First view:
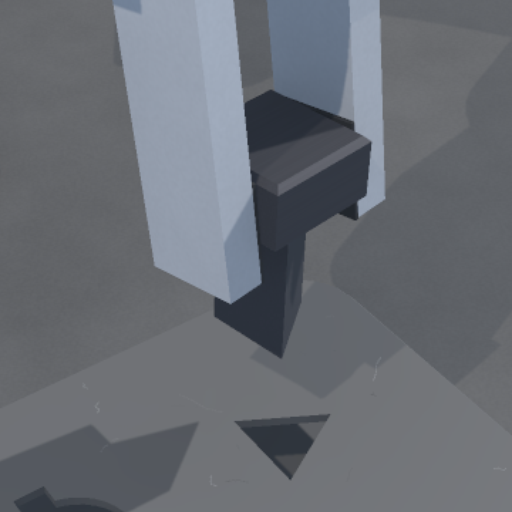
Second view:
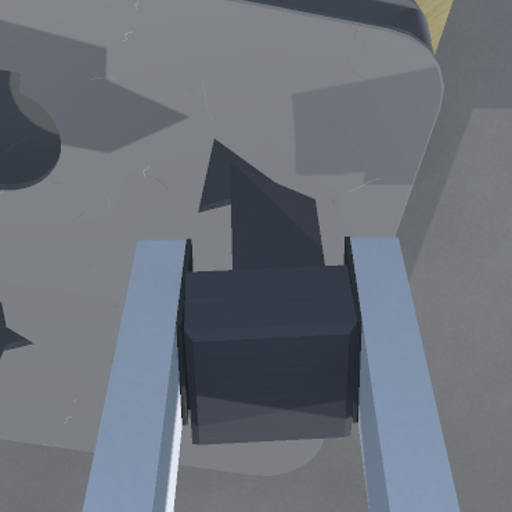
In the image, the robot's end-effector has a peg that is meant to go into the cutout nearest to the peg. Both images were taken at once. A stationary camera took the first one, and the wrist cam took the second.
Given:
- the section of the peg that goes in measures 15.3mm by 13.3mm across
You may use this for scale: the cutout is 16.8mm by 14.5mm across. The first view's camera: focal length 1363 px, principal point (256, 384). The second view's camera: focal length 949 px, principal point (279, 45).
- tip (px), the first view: (265, 325)
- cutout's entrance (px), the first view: (285, 437)
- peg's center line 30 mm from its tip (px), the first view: (272, 172)
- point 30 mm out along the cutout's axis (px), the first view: (282, 304)
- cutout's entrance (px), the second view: (232, 181)
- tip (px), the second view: (259, 201)
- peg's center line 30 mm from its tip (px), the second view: (269, 349)
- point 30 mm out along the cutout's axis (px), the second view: (223, 304)
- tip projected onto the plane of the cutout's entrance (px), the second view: (261, 140)
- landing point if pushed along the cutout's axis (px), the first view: (267, 397)

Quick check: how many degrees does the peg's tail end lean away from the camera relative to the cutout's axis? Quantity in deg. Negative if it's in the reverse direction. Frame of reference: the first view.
2

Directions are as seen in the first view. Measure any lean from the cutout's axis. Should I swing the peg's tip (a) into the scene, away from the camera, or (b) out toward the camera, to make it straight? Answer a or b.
a

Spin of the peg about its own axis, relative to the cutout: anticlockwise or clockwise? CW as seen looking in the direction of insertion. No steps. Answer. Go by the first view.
anticlockwise

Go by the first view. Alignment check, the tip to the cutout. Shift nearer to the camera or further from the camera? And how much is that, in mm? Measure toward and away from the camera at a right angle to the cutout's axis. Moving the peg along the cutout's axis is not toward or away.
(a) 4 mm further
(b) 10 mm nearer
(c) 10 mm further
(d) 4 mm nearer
b

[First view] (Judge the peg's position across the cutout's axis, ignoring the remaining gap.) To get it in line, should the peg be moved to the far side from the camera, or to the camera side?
To the camera side, 10 mm.

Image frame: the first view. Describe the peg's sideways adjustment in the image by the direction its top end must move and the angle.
Left, 3°

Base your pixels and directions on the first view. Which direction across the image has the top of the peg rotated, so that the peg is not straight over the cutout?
Right
